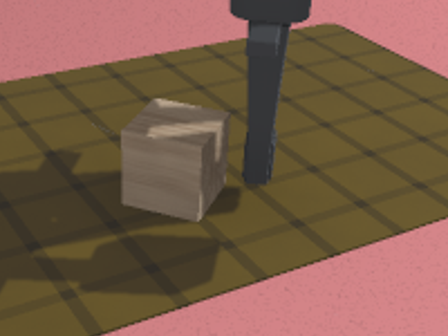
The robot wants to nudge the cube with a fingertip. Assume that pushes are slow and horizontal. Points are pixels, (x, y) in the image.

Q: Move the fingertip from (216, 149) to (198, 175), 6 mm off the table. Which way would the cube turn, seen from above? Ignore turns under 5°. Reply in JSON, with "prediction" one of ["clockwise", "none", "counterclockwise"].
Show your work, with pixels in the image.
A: In the image, it goes mostly down.
The center of mass is at (176, 158). Projected to the push's height, it's at (175, 182).
The push's line passes right of the center of mass.
Pushing down, right of the center of mass, turns it clockwise.
Answer: {"prediction": "clockwise"}
